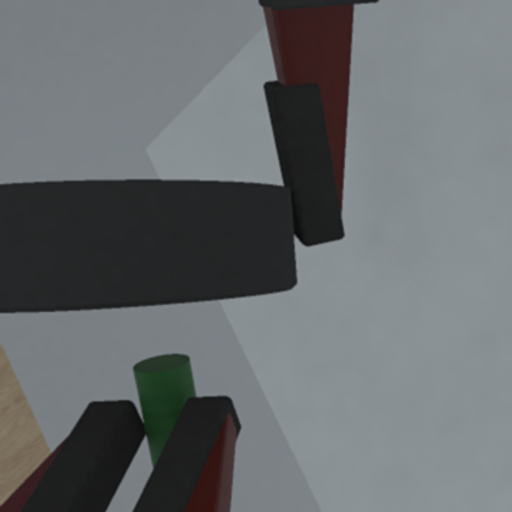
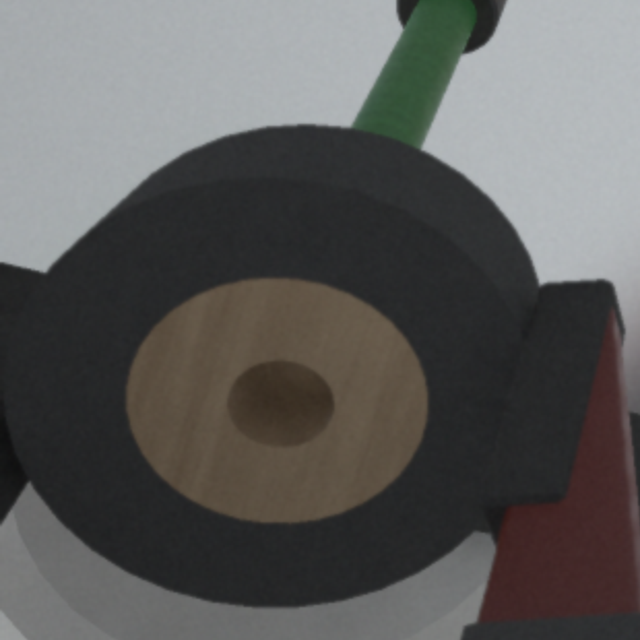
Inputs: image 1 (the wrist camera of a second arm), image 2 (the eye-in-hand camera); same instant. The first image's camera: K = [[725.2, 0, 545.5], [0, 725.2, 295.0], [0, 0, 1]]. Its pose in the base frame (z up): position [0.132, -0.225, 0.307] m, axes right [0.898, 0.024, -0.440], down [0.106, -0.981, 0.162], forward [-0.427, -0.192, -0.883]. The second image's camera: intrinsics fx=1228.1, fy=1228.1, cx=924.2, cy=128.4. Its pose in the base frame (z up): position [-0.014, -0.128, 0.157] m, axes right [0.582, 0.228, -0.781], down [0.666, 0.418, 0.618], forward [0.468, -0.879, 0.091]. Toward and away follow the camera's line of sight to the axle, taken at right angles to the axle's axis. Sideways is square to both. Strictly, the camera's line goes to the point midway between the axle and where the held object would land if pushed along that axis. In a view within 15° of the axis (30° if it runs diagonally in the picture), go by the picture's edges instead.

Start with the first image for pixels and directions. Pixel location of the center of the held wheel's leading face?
[149, 297]

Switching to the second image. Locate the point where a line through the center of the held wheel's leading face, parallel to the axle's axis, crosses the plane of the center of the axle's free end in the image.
[355, 255]

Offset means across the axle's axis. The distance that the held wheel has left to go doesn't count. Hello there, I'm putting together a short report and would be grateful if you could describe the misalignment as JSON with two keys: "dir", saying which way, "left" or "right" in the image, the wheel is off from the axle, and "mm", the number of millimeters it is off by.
{"dir": "right", "mm": 2.4}

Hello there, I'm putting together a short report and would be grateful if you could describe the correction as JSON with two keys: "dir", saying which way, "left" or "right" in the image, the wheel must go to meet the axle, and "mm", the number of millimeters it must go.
{"dir": "left", "mm": 2.4}

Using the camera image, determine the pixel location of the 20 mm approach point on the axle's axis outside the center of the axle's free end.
[291, 334]

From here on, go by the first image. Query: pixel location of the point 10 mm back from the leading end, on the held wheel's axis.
[143, 235]

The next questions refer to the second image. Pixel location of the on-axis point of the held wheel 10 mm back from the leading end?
[300, 369]

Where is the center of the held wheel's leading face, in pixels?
[324, 324]

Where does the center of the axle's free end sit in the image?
[344, 224]

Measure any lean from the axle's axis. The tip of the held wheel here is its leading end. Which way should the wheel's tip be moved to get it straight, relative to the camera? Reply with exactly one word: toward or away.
toward

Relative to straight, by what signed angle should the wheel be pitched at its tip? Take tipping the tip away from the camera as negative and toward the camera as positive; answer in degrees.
+11.9°

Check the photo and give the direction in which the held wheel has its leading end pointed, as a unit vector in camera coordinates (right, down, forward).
[-0.22, -0.30, 0.93]

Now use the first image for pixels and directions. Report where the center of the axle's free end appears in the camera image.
[161, 363]

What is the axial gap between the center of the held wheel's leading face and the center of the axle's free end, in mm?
12.9

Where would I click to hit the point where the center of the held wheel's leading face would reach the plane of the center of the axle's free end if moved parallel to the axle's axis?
[163, 371]

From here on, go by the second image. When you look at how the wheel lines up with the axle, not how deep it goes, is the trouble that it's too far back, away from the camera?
Yes

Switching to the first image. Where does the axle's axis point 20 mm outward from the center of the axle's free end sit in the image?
[140, 249]
